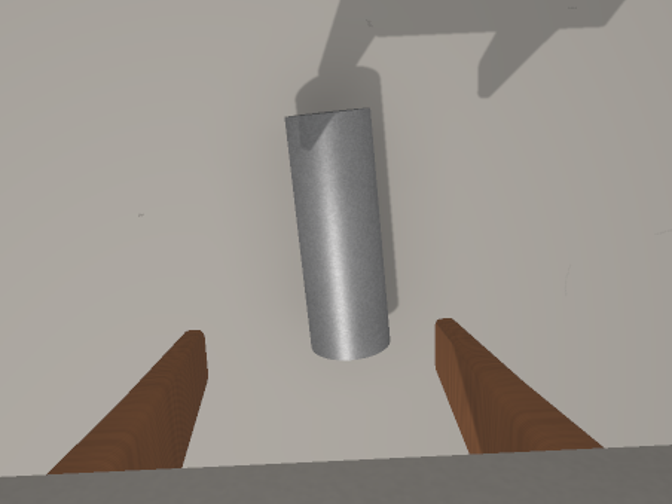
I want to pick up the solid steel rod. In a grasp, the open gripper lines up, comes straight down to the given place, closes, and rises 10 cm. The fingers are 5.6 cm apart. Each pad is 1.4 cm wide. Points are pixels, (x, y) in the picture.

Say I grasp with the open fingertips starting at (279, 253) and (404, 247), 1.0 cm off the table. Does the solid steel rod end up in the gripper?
Yes
